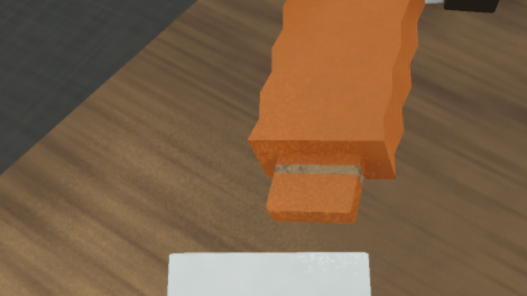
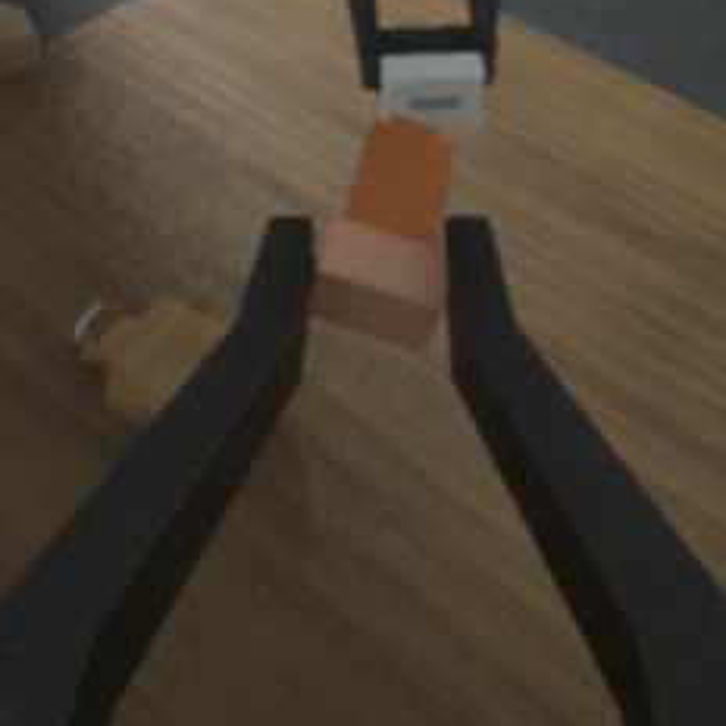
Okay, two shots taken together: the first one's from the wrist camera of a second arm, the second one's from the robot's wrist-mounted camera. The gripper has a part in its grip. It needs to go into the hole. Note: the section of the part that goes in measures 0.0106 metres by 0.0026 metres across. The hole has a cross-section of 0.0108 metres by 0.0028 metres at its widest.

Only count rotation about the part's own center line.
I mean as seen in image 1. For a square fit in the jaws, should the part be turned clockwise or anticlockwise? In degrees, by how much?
18 degrees clockwise

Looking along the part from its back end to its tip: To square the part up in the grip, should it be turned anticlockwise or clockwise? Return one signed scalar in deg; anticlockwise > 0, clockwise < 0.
18

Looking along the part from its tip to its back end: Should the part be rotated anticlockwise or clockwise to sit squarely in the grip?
Clockwise
